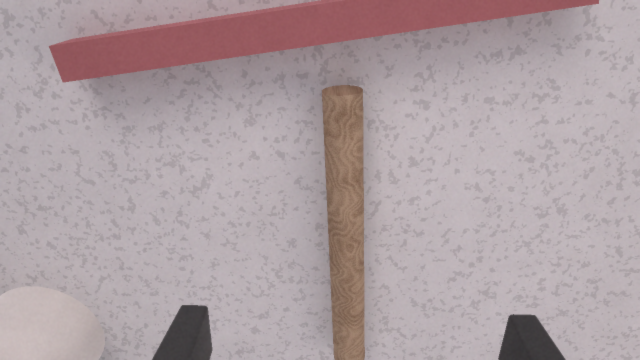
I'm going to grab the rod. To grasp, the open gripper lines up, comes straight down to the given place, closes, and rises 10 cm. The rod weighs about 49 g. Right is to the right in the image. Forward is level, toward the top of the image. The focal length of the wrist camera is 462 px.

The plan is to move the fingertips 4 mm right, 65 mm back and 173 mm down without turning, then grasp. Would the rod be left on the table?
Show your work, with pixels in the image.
Open fingertips: (290, 211) and (400, 214)
Their height above the table: 6 mm
Way in: clear.
The fingers overlap it by 17 mm from their tips.
Width at the pads: 23 mm
Once gripped, the pads press on it head-on.
Weight: about 49 g
Center of mass: (346, 242), 19 mm horizontally from the middle of where it's gripped
The pads can hold that.
Answer: No

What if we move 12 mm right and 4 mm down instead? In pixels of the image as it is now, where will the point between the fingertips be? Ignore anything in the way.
(405, 324)

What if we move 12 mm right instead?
(406, 334)
